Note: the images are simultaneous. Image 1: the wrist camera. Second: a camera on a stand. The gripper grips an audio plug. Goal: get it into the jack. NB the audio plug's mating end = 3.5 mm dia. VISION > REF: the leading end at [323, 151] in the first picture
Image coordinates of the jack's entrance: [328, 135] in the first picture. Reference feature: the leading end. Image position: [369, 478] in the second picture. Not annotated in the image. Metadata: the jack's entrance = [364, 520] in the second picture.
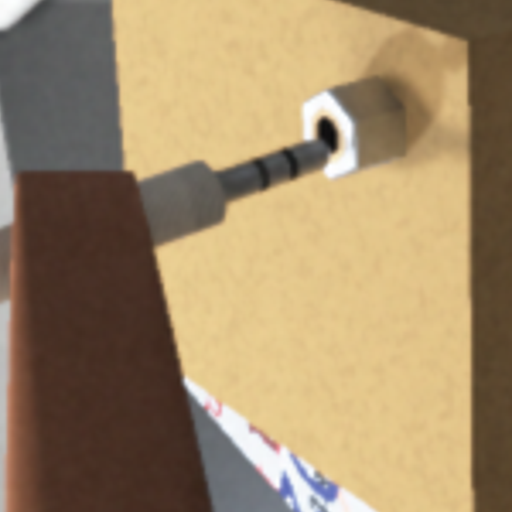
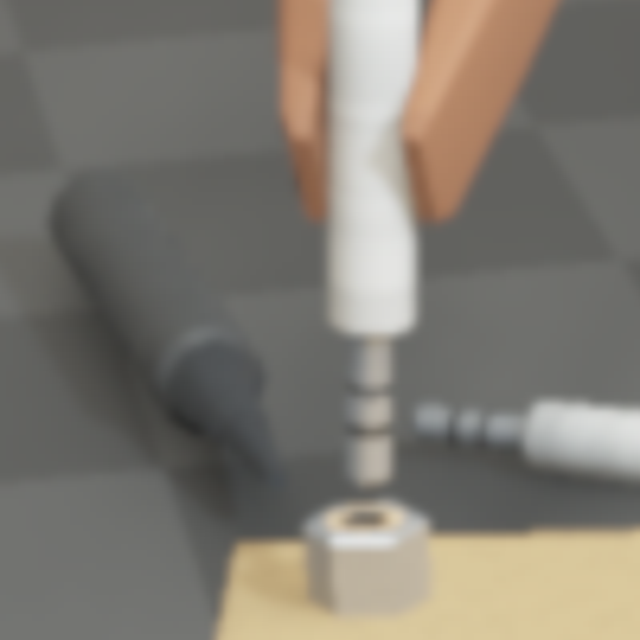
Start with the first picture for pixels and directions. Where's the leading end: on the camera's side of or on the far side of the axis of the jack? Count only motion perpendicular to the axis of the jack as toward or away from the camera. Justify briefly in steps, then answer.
The first picture: leading end at [323, 151], jack at [328, 135]
The second picture: leading end at [369, 478], jack at [364, 520]
Let g be the gap along the axis, d the offset away from the first picture's camera, and s the offset downward in the first picture
s ≈ 1.5 mm
In the first picture it looks 0.9 mm out along the axis: 0.83 g + 0.56 d = 0.9
In the second picture it looks 3.4 mm out along the axis: 0.95 g - 0.31 d + 0.11 s = 3.4
Solving: g = 2.6 mm, d = -2.3 mm
=> Camera's side
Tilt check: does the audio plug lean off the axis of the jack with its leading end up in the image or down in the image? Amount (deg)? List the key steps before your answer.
Leading end at [323, 151]
20 mm back along its center line: [156, 210]
If it were straight, that would be at [159, 198]
The difference has a component of 10.6 px down in the image
At about 10.14 px/mm, that's 10.6 / 10.14 = 1.0 mm
Its rear end leans asin(1.0 / 20) = 3° that way, so its leading end points up in the image
=> 3° up
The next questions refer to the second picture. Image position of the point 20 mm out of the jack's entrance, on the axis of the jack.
[348, 288]
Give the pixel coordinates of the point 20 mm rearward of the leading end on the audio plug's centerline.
[370, 249]
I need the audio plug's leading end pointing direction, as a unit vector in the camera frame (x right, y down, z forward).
[0.02, 0.98, 0.21]
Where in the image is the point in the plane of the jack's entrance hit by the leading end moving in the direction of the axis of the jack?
[371, 509]
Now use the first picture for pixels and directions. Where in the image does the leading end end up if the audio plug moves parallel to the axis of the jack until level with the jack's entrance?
[344, 145]
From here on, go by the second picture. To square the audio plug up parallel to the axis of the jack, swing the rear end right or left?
Left
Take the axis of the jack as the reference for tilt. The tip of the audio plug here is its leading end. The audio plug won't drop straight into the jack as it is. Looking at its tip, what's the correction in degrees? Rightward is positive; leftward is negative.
+4°
